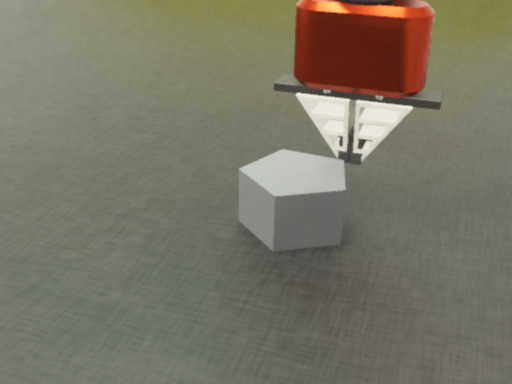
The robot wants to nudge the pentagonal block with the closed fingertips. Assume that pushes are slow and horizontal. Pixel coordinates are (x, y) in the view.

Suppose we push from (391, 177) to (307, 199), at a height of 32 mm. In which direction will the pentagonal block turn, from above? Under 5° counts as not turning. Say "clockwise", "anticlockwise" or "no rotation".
clockwise
